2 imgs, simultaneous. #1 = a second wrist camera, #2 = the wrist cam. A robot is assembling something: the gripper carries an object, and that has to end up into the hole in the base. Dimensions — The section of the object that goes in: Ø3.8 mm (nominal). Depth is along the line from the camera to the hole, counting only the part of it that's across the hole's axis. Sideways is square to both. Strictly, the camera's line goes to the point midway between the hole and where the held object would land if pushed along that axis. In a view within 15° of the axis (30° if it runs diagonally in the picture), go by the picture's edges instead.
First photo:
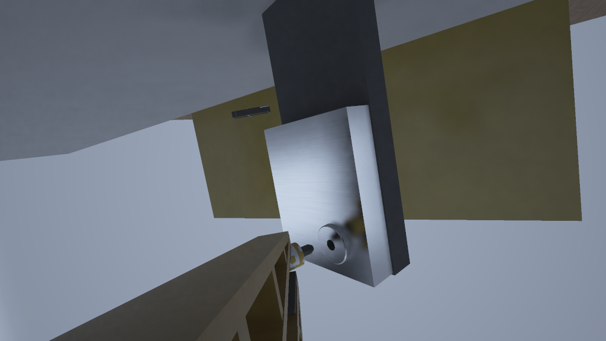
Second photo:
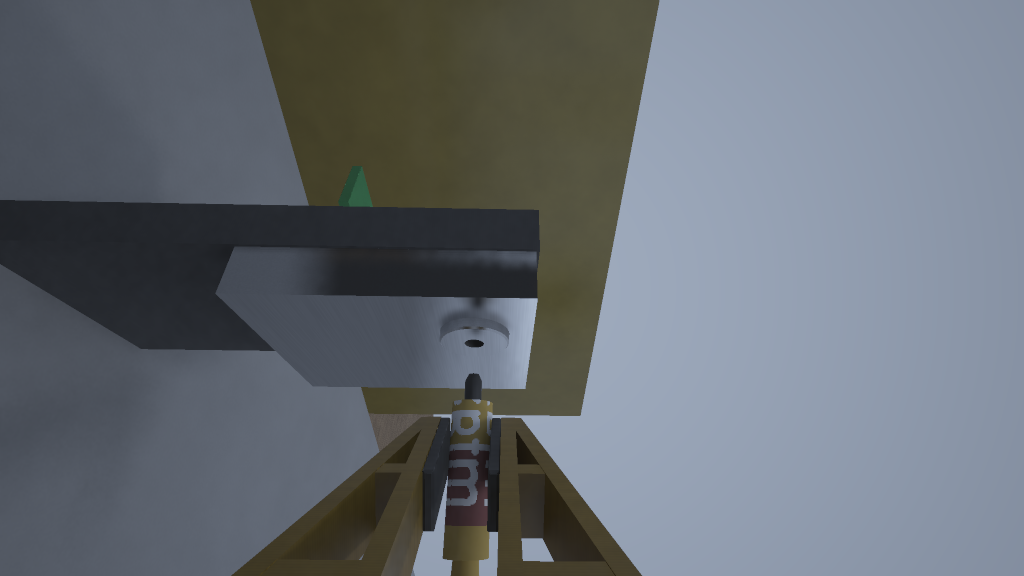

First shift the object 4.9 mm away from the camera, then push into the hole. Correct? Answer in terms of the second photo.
Not yet. That move goes the wrong way. Swing the object's rear end 6.2 degrees toward the camera, pivoting on its tip. Shift the object 4.9 mm toward the camera. Then push it straight in.
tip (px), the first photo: [312, 247]
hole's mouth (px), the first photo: [330, 245]
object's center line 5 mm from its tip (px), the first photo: [301, 252]
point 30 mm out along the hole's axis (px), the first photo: [263, 280]
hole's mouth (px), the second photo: [474, 343]
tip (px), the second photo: [473, 374]
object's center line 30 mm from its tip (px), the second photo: [467, 525]
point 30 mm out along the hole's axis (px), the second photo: [466, 490]
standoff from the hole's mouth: 5.3 mm
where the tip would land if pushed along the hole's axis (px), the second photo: [475, 352]
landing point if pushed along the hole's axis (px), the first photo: [322, 242]

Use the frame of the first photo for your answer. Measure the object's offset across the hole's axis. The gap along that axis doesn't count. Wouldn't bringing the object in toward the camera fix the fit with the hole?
Yes

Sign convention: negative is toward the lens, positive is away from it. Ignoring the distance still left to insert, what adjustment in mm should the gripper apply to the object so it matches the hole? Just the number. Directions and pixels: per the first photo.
-4.3
